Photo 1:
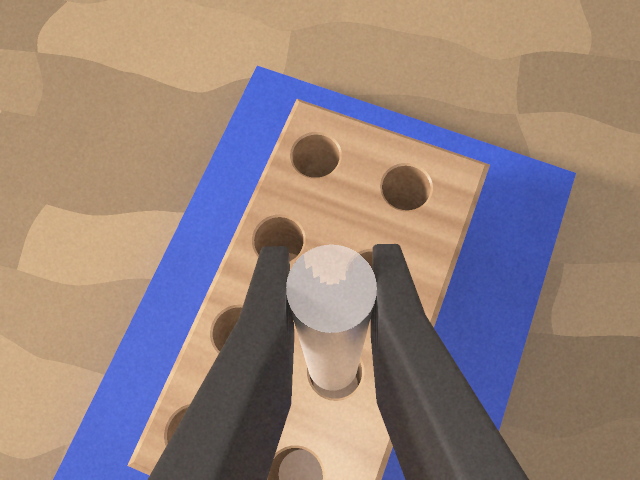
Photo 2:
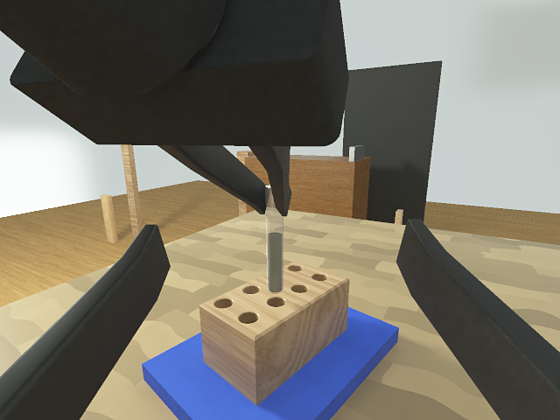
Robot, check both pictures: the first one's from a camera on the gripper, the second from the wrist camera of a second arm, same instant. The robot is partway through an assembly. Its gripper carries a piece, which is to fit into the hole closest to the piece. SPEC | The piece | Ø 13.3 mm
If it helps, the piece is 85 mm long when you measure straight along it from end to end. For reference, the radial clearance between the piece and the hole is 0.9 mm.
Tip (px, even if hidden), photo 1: (332, 365)
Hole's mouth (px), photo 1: (335, 371)
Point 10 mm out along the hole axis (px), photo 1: (335, 366)
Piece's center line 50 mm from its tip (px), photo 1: (332, 331)
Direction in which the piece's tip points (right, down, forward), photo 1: [0.02, 0.32, 0.95]
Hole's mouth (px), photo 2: (276, 301)
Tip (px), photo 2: (275, 290)
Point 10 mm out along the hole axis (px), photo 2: (276, 290)
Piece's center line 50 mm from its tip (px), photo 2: (274, 231)
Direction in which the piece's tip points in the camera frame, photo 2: [0.01, 0.97, 0.26]
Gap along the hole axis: 9.8 mm
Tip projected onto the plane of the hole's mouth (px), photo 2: (275, 301)
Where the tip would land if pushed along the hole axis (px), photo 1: (332, 370)
